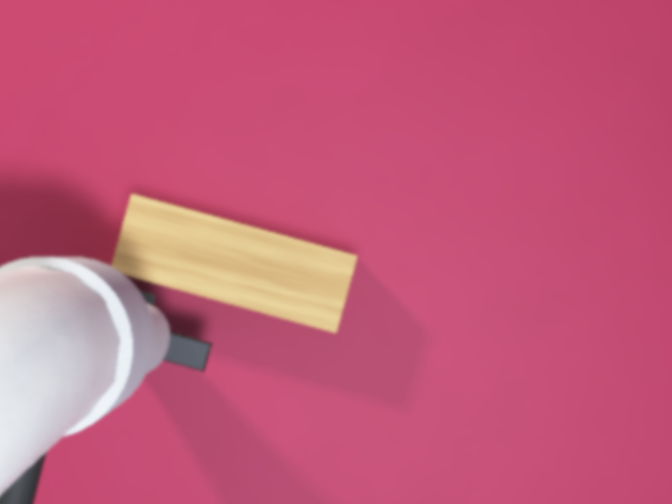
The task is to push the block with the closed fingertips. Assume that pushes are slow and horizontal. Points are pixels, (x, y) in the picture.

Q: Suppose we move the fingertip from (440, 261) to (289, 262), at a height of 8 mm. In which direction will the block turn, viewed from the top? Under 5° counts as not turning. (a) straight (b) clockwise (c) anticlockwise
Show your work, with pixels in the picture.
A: In the picture, it goes mostly left.
The center of mass is at (235, 263).
The push's line passes through the center of mass.
Pushing left, through the center of mass, slides it with almost no turn.
Answer: a
